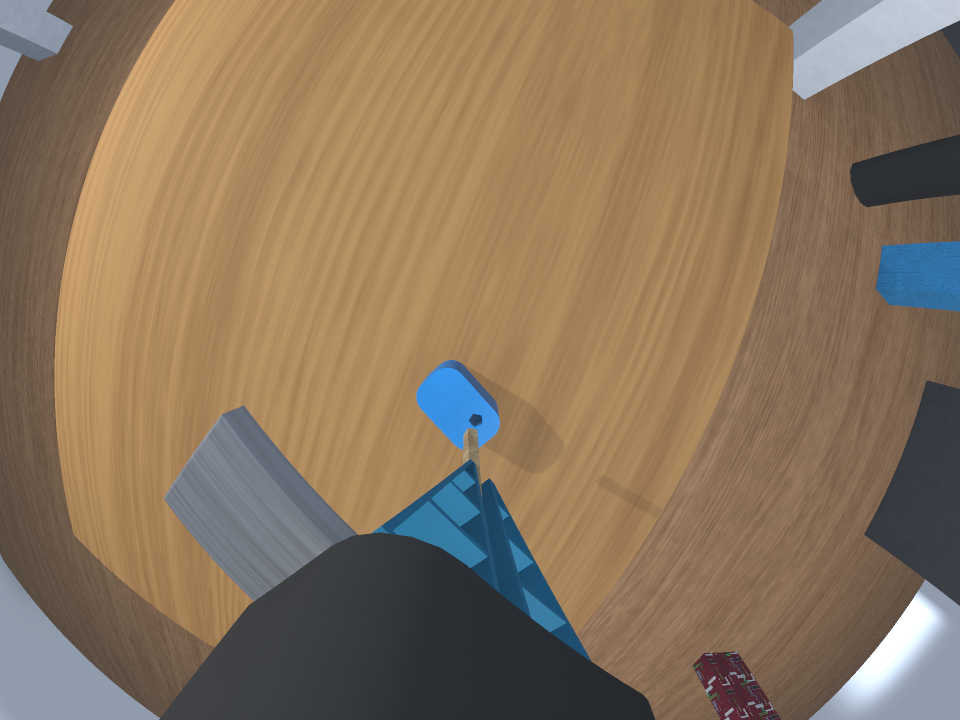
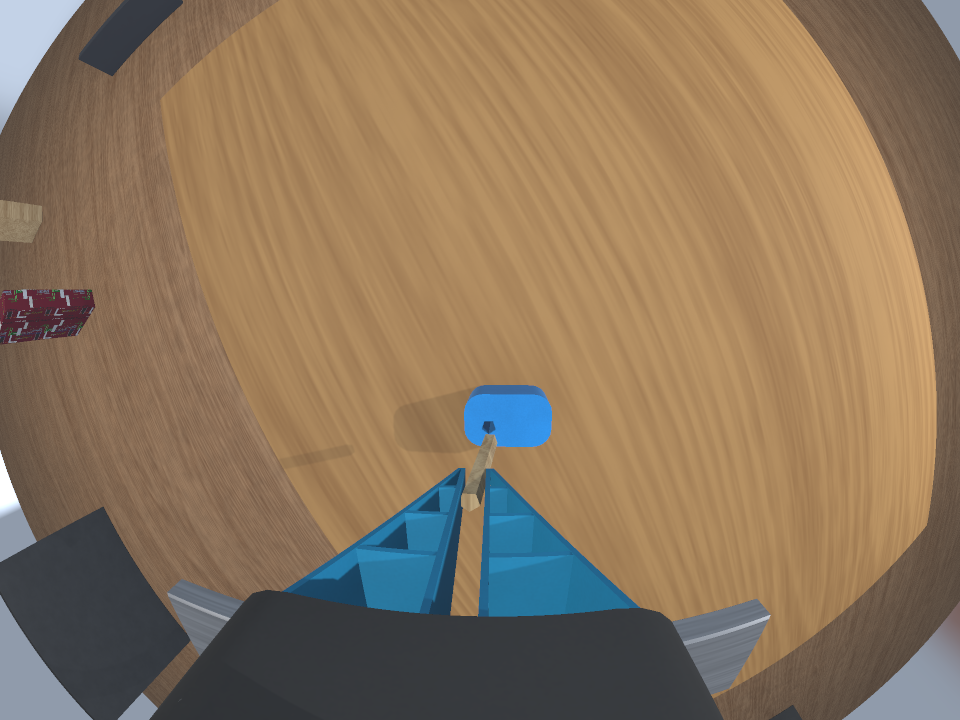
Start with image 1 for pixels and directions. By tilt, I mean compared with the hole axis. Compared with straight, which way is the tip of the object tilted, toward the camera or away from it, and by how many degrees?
Toward the camera, 3°
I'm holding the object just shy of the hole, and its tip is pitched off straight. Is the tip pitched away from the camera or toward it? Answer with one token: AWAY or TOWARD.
TOWARD
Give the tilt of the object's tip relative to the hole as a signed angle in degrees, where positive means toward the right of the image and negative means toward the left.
-2°
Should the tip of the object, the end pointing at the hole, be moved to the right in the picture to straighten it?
Yes
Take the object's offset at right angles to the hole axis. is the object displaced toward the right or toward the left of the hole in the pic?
toward the left
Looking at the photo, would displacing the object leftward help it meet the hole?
No
